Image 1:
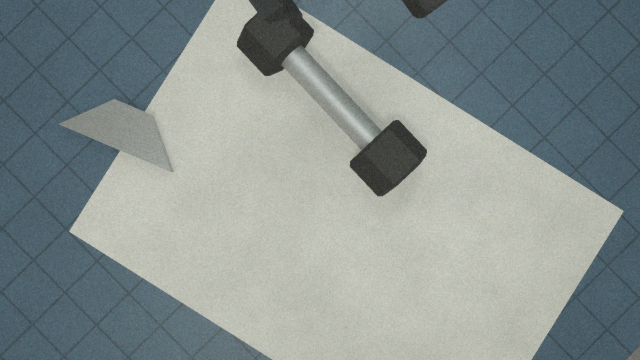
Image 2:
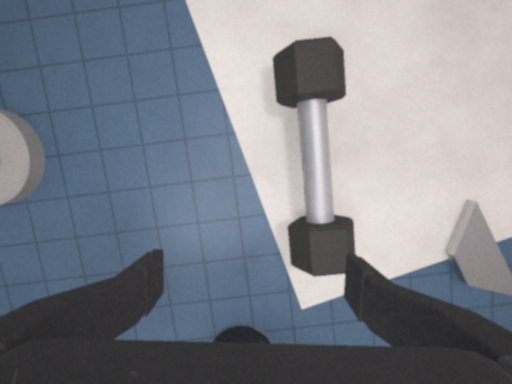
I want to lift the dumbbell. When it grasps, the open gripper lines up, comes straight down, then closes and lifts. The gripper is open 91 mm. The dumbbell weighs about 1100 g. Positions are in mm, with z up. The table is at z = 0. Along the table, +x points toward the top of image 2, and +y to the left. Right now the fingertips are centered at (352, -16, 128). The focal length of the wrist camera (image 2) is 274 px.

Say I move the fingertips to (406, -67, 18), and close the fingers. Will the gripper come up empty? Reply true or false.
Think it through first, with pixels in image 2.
Open fingertips: (262, 160) and (366, 163)
Their height above the table: 18 mm
Way in: clear.
The fingers overlap it by 19 mm from their tips.
Width at the pads: 26 mm
Once gripped, the pads press on it about 5° from head-on.
Weight: about 1100 g
Center of mass: (315, 162), 1 mm horizontally from the middle of where it's gripped
The pads can hold that.
Answer: false

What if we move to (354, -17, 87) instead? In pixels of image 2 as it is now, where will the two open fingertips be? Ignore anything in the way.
(188, 242) and (327, 246)

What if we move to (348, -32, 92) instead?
(209, 254) and (352, 257)

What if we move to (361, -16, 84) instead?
(186, 231) and (323, 234)

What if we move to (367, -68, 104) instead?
(266, 230) and (423, 234)

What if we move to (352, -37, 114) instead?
(210, 260) and (374, 264)

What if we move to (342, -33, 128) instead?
(198, 289) and (378, 294)

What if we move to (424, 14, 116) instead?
(108, 129) and (285, 133)

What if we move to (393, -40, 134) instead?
(209, 193) and (406, 198)
